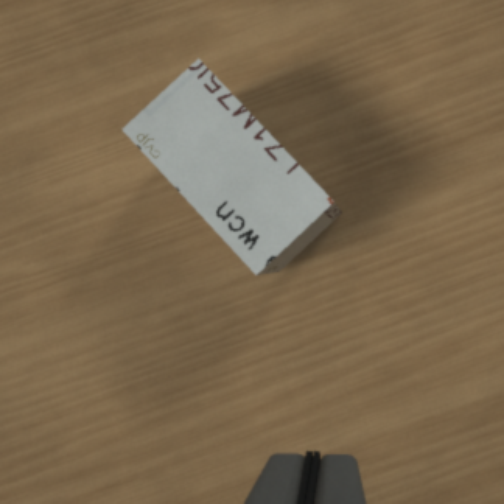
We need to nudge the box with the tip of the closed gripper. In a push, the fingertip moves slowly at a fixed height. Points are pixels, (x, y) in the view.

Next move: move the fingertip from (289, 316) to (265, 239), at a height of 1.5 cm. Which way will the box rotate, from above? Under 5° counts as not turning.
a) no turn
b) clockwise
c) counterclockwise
a
